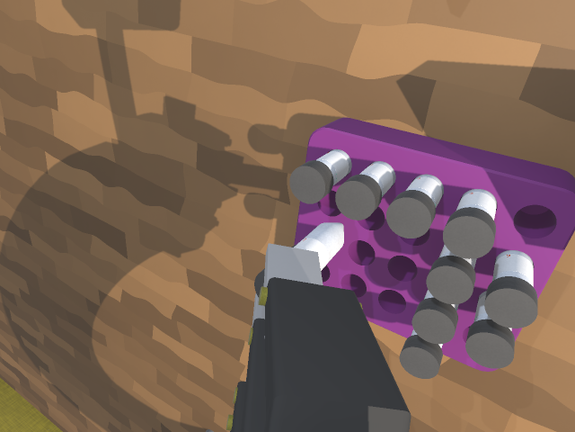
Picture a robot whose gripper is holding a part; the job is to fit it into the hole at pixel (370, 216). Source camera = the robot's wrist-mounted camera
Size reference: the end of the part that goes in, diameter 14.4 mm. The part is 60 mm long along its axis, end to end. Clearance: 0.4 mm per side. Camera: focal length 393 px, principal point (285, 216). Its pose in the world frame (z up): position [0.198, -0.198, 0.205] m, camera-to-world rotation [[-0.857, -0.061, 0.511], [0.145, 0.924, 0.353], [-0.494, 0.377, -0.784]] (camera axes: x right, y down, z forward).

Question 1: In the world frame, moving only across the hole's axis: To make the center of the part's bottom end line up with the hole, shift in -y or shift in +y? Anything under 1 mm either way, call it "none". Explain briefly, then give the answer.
Move right ≈ 8.6 mm, along [-0.99, 0.17, 0.00]
Move down in the image ≈ 0.8 mm, along [0.17, 0.99, 0.00]
y: 8.6 × 0.17 + 0.8 × 0.99 = 2.3 mm
Answer: +y
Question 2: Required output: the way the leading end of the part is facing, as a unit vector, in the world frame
[0.00, 0.01, -1.00]
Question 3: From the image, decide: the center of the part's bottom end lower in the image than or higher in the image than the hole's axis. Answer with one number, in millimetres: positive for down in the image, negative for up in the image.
-0.8
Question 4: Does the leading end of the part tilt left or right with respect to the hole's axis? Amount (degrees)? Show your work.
Leading end at (340, 226)
20 mm back along its center line: (322, 243)
If it were straight, that would be at (322, 244)
The difference has a component of 0.1 px left
At about 2.16 px/mm, that's 0.1 / 2.16 = 0.0 mm
Its rear end leans asin(0.0 / 20) = 0° that way
Answer: 0°
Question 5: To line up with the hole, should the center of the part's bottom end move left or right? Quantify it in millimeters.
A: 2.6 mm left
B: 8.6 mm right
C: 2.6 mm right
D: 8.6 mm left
B
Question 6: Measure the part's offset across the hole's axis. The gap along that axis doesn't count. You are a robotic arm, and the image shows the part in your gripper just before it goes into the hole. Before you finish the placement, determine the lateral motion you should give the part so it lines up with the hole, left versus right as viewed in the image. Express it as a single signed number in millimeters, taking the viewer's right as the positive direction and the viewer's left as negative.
+8.6 mm
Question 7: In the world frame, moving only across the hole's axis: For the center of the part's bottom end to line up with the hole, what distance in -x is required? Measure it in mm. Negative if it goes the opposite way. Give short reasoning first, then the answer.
Move right ≈ 8.6 mm, along [-0.99, 0.17, 0.00]
Move down in the image ≈ 0.8 mm, along [0.17, 0.99, 0.00]
x: 8.6 × -0.99 + 0.8 × 0.17 = -8.4 mm
Answer: 8.4
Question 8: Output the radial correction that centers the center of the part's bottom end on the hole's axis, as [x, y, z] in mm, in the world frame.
[-8.4, 2.2, 0.0]
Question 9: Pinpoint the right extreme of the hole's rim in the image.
(384, 220)
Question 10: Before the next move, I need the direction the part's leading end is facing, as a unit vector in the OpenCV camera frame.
[0.50, -0.37, 0.79]
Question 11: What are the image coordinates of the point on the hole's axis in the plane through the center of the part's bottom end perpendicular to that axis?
(357, 231)
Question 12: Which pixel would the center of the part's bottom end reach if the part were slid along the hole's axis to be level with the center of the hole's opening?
(354, 211)
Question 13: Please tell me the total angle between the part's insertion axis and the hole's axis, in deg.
1
